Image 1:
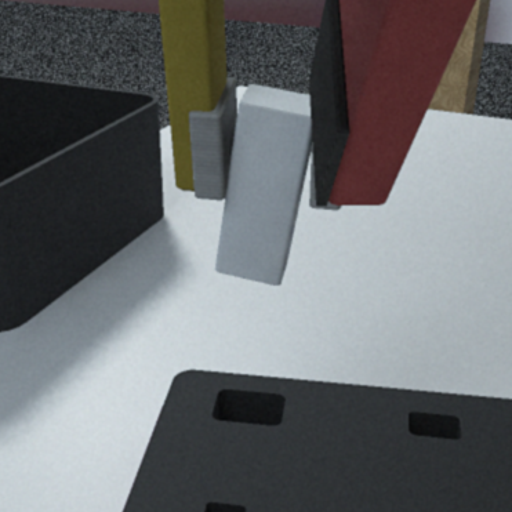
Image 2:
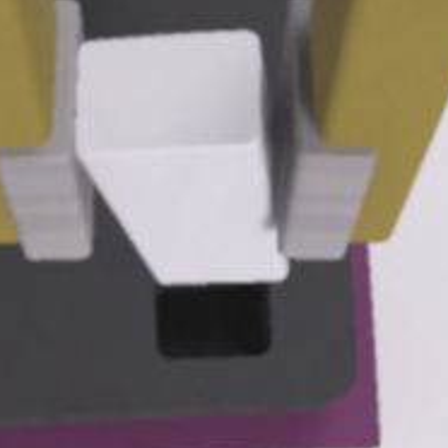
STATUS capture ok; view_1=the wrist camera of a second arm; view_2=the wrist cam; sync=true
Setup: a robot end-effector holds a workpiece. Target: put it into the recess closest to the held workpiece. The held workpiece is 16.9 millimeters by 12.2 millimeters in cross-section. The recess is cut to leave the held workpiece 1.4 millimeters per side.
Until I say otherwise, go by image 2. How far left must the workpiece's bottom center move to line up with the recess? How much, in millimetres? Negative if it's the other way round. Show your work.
Bottom at [221, 237], recess at [213, 314]
Gap along the axis ≈ 46.1 mm
Pushed straight in, it lands at [209, 300]
Its miss has a component of 3.5 px left
Scale that way ≈ 5.87 px/mm
Offset = 3.5 / 5.87 = 0.6 mm
Answer: -0.6

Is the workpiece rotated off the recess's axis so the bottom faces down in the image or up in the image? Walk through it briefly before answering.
Bottom at [221, 237]
30 mm back along its center line: [188, 150]
If it were straight, that would be at [233, 170]
The difference has a component of 20.9 px up in the image
At about 9.13 px/mm, that's 20.9 / 9.13 = 2.3 mm
Its rear end leans asin(2.3 / 30) = 4° that way, so its bottom points down in the image
Answer: down

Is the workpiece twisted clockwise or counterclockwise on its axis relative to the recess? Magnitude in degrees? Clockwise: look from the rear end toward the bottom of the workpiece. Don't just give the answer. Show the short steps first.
Across its bottom, its midline runs from [156, 240] to [286, 236]
Matched to the recess, that would run from [156, 243] to [286, 232]
So it's rolled about 3° clockwise
Answer: 3 degrees clockwise

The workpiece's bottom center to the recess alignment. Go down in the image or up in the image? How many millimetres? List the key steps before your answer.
Bottom at [221, 237], recess at [213, 314]
Gap along the axis ≈ 46.1 mm
Pushed straight in, it lands at [209, 300]
Its miss has a component of 14.5 px up in the image
Scale that way ≈ 5.72 px/mm
Offset = 14.5 / 5.72 = 2.5 mm
Answer: 2.5 mm down

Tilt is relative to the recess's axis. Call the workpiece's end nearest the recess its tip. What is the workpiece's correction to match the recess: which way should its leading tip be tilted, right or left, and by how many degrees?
Left, 9 degrees
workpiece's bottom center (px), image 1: [251, 267]
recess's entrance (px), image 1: [249, 406]
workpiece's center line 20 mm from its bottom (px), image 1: [263, 197]
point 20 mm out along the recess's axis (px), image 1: [249, 347]
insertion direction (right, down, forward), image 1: [0.02, 0.86, 0.51]
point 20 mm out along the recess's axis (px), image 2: [217, 293]
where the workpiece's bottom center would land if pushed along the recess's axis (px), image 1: [249, 412]

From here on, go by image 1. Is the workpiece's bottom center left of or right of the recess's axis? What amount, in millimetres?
0.1 mm right
